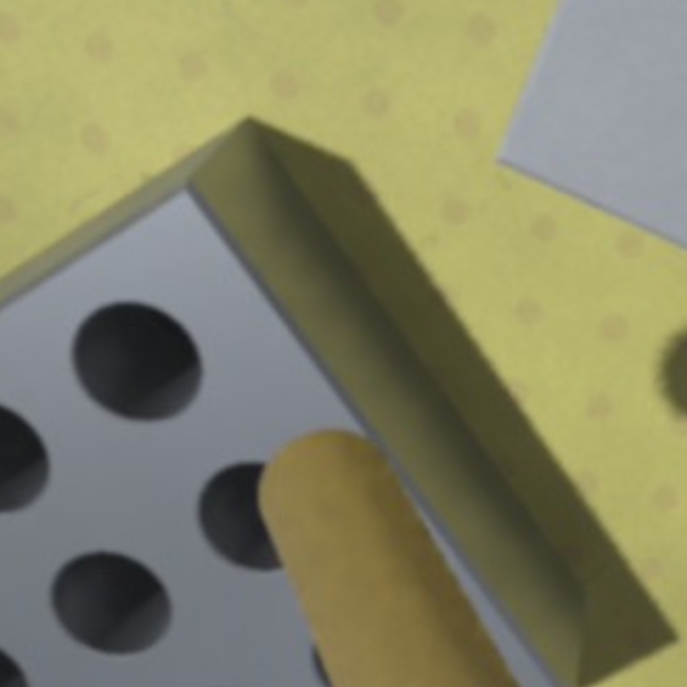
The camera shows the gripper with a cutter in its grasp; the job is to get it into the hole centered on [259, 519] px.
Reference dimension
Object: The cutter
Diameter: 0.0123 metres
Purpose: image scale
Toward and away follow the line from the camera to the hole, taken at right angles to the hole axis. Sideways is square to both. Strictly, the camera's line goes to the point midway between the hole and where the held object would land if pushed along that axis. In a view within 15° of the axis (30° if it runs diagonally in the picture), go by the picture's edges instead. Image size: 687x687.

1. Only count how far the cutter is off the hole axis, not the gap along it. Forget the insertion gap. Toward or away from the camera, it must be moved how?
Away from the camera
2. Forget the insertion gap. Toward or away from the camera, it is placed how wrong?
Too much toward the camera
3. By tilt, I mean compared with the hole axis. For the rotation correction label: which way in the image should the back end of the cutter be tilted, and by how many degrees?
Left, 19°
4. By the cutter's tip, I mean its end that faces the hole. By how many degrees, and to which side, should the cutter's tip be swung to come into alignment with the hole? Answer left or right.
19 degrees, right
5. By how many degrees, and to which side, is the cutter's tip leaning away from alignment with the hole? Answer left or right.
19 degrees, left
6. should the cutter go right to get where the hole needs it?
no
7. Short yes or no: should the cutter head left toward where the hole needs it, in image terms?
Yes
